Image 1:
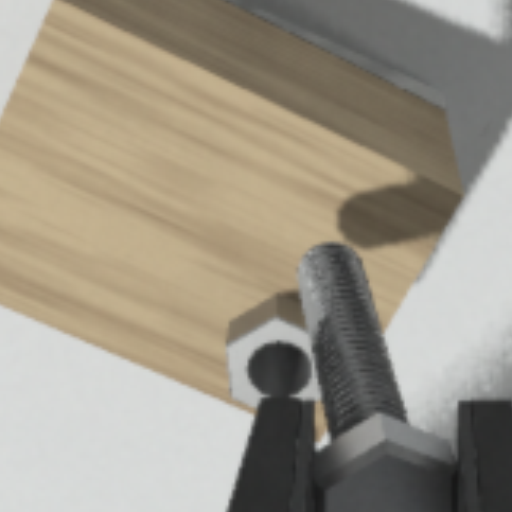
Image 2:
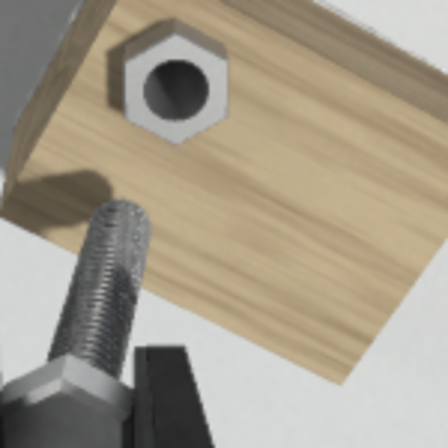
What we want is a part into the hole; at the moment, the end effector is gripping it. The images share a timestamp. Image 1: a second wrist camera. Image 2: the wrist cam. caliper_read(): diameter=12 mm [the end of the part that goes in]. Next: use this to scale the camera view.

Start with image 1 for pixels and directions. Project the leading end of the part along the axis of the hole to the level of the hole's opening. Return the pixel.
(330, 251)

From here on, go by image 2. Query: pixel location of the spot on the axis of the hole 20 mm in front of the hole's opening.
(179, 128)

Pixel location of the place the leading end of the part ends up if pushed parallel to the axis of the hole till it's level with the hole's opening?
(121, 208)

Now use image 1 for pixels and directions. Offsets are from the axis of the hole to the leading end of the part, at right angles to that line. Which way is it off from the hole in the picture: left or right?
Right

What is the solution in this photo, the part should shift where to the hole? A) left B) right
A

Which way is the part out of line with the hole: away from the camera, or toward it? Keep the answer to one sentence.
It is out of line toward the camera.

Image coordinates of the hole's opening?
(279, 370)

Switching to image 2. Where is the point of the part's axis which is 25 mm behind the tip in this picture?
(105, 285)

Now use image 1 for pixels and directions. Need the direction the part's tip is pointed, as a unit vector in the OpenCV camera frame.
[-0.14, -0.41, 0.90]

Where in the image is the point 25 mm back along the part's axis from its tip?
(345, 335)

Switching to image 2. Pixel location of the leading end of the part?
(121, 226)

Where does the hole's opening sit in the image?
(176, 90)

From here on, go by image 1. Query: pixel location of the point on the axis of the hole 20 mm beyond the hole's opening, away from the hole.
(276, 424)

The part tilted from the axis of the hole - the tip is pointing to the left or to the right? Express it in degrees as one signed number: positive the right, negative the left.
-5.9

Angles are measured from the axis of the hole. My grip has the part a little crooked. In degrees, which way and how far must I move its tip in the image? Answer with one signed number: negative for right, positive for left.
-5.9°

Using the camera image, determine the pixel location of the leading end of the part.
(330, 270)
